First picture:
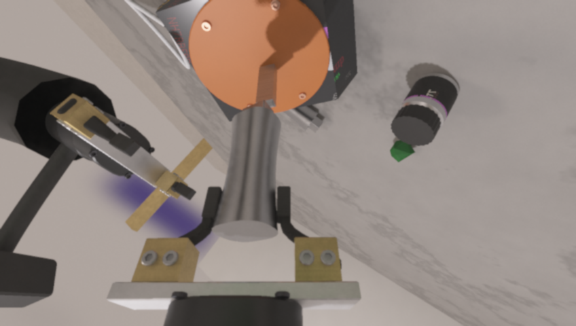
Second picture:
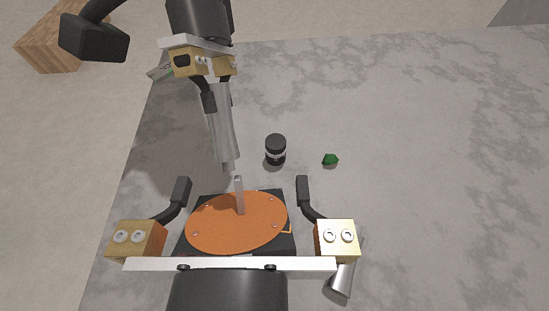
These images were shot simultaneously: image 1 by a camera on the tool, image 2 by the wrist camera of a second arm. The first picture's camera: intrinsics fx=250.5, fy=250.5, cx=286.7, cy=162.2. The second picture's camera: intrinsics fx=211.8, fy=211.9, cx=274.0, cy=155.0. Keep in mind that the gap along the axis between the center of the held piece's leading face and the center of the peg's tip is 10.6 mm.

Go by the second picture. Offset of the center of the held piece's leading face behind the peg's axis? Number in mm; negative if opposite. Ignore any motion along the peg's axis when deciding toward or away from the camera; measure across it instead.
-0.7
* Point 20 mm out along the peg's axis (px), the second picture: (234, 157)
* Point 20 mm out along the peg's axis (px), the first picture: (264, 128)
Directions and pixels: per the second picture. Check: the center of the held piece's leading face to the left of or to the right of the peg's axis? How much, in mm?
7.3 mm left
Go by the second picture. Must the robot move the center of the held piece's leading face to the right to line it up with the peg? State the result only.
Yes
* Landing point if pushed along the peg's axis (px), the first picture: (259, 98)
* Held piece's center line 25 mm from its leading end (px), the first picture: (254, 141)
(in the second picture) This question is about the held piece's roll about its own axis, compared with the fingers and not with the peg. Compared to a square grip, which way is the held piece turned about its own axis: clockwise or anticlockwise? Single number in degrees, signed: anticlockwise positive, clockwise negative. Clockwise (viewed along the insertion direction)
28
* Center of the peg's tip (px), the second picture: (237, 177)
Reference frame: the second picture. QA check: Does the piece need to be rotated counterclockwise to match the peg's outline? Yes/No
No
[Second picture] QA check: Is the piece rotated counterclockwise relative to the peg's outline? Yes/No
Yes
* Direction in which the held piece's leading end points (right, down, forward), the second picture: [0.08, 0.94, 0.34]
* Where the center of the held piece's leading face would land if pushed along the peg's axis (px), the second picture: (229, 178)
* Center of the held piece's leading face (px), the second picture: (228, 168)
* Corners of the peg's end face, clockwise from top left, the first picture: (257, 104), (271, 101), (273, 106), (260, 109)
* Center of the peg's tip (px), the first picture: (265, 105)
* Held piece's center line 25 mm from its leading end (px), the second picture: (224, 143)
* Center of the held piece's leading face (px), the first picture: (258, 110)
